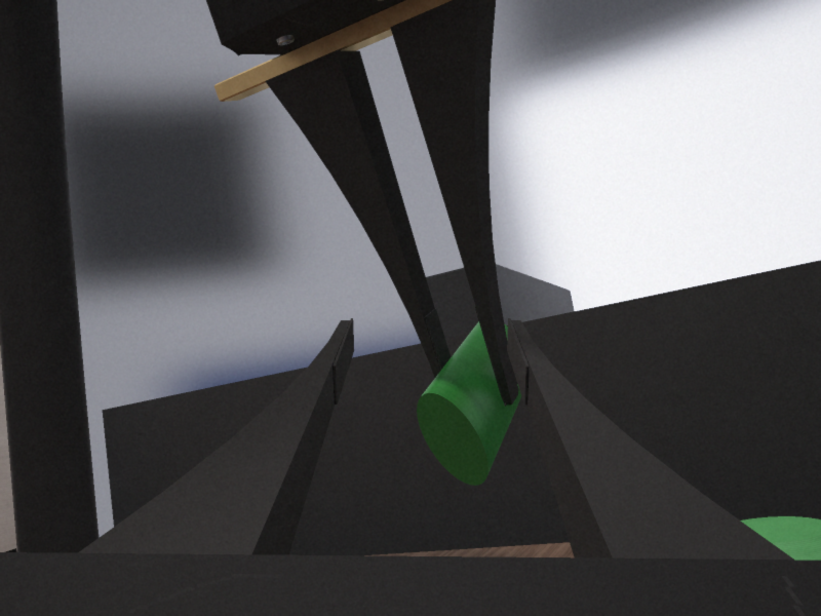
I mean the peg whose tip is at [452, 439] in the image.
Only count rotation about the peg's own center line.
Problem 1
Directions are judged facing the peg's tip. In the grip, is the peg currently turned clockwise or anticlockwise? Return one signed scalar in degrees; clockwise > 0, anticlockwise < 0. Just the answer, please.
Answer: -16
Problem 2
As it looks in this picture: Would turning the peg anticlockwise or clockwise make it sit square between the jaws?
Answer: clockwise
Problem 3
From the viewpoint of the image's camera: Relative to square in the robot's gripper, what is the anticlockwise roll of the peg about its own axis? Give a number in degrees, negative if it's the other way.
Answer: +16
